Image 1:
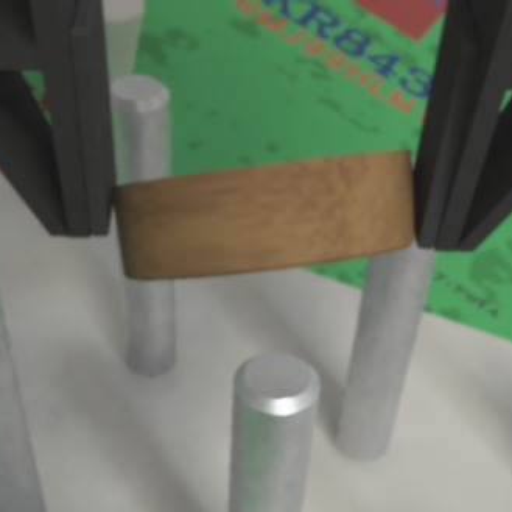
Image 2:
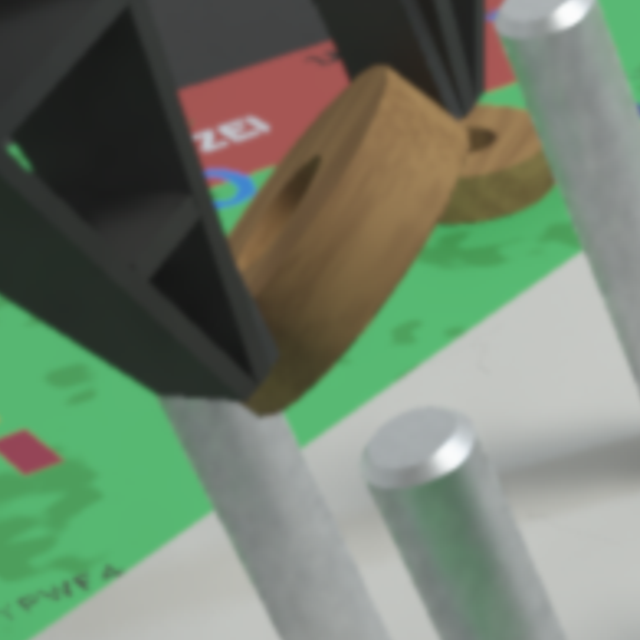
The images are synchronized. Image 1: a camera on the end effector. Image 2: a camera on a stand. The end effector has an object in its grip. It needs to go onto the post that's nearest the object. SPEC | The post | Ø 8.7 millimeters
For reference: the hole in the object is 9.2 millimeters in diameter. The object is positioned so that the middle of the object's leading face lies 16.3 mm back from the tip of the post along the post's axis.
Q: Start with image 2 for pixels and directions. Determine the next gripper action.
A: Swing the object's tail end 29 degrees right and 18 degrees to the near side, pivoting on its leading end. Move the object 1 mm left and 4 mm to the far side. Then push it straight on.
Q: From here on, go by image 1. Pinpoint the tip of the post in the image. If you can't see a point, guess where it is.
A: (277, 375)
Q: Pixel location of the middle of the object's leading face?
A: (268, 260)
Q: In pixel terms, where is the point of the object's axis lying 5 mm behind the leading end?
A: (261, 194)
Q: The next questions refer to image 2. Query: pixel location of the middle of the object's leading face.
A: (362, 273)
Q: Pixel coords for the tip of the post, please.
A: (412, 437)
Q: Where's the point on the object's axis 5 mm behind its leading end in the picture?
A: (301, 229)
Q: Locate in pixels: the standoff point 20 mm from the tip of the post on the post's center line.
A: (308, 208)
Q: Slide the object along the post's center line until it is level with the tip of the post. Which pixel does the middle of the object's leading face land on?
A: (445, 459)
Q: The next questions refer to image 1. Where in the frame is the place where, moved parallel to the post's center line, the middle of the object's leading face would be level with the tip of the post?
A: (257, 403)
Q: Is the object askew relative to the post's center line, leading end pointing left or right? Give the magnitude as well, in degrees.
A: 11 degrees right
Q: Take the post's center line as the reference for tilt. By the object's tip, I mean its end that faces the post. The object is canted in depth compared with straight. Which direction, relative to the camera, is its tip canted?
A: Toward the camera
